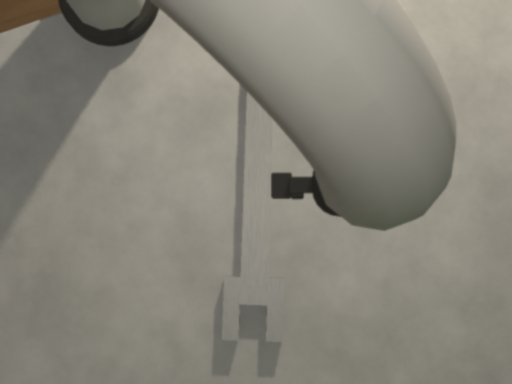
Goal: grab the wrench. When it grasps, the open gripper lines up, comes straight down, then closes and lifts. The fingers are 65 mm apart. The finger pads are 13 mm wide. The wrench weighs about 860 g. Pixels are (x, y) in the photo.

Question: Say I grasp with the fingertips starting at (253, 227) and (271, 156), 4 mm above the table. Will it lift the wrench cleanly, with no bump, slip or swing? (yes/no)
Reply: no
